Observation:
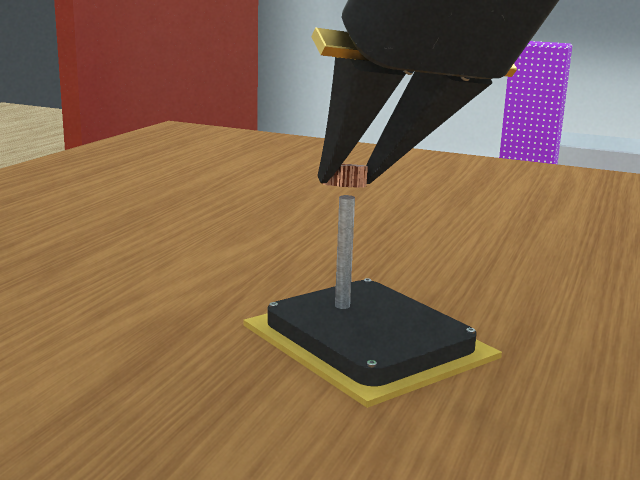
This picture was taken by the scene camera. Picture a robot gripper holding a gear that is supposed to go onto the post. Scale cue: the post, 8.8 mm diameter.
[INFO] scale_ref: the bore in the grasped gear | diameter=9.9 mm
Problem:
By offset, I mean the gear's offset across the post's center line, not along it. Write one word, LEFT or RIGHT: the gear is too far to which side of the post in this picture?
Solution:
LEFT

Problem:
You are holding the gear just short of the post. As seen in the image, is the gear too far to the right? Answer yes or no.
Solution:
No

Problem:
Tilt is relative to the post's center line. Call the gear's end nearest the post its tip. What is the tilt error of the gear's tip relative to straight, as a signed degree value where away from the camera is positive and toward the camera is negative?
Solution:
-10°
